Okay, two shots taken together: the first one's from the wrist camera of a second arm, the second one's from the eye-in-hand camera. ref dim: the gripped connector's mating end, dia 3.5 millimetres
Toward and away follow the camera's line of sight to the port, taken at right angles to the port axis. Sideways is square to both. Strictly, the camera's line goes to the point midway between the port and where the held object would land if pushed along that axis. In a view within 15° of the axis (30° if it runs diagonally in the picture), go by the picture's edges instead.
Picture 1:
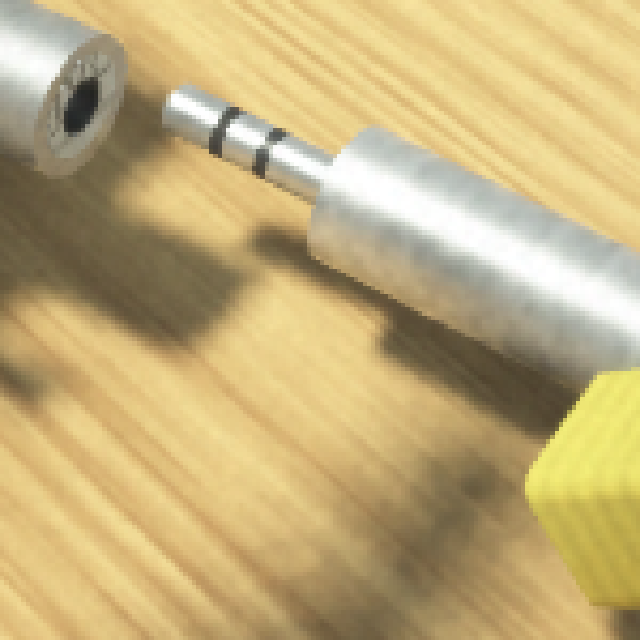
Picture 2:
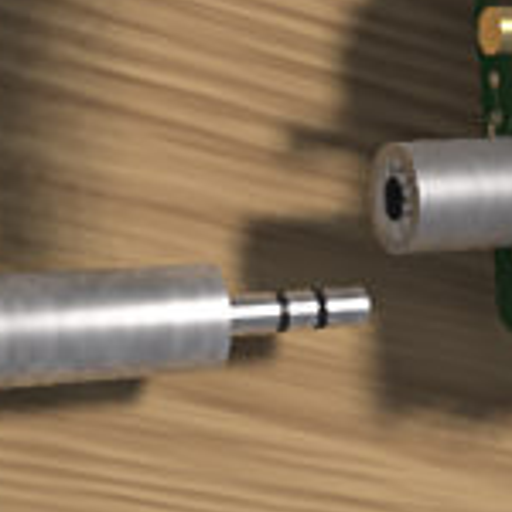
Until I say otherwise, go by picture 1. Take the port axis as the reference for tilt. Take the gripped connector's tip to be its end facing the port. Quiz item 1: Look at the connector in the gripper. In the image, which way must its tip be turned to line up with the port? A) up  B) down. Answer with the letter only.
B
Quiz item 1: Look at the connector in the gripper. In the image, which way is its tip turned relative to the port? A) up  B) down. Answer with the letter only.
A
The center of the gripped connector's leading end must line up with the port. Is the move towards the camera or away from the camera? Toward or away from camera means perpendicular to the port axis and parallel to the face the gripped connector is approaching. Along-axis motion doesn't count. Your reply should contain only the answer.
Towards
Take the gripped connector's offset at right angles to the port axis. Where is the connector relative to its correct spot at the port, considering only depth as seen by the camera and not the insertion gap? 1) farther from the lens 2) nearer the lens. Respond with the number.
1
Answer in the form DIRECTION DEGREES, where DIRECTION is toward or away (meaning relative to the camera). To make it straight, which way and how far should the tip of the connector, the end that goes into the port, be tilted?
away 1.7
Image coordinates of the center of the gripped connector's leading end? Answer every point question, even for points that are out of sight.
(172, 105)
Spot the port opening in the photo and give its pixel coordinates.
(81, 106)
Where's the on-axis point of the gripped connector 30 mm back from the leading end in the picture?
(563, 299)
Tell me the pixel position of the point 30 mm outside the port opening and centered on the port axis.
(493, 289)
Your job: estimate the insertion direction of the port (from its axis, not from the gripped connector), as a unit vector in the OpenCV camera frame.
[-0.86, -0.29, 0.42]
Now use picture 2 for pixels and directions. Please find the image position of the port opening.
(394, 198)
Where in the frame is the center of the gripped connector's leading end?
(365, 306)
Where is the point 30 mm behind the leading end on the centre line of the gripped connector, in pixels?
(26, 329)
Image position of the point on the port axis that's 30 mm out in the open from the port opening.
(45, 219)
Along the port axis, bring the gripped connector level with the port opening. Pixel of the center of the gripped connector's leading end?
(368, 305)
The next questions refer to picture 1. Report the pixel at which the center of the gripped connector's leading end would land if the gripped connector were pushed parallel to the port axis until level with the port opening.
(170, 103)
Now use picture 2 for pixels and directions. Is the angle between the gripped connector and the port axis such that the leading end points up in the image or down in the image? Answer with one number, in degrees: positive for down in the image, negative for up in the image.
0.7
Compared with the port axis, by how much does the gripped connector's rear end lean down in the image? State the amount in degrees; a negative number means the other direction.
-0.7
